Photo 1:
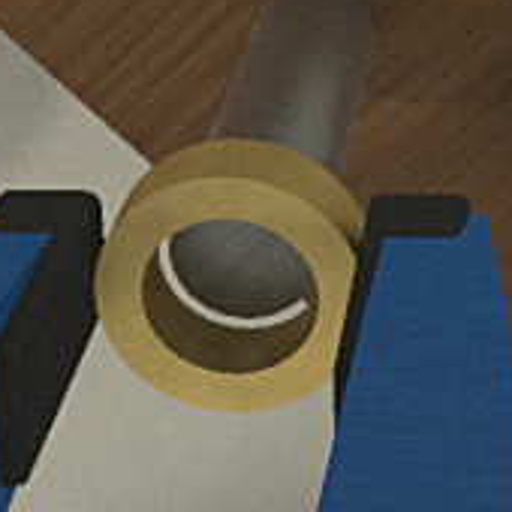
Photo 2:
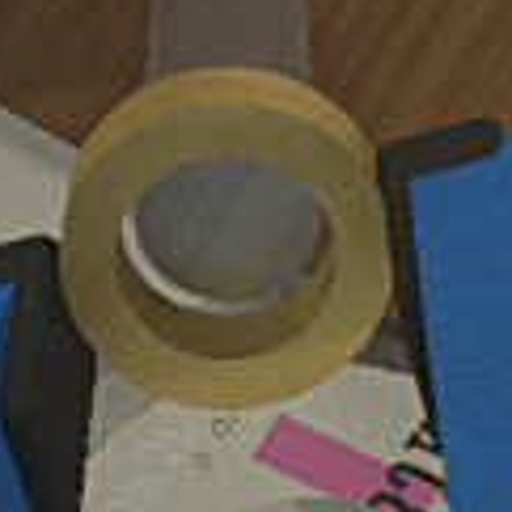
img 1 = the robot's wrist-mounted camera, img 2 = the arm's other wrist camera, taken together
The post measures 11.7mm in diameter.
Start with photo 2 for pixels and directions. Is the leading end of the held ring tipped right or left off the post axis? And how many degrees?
0°

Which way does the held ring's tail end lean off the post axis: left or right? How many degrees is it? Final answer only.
0°
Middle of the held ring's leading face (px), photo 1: [244, 253]
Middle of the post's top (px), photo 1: [244, 253]
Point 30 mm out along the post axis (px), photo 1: [165, 493]
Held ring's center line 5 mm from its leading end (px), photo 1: [233, 287]
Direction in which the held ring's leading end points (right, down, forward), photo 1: [0.01, -0.36, 0.93]
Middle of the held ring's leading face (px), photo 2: [226, 217]
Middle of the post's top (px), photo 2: [227, 215]
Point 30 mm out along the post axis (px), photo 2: [226, 440]
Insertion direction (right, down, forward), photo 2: [0.01, -0.40, 0.92]
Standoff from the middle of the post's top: 0.1 mm
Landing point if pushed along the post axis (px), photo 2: [226, 216]
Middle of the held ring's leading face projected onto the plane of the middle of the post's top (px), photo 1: [244, 252]
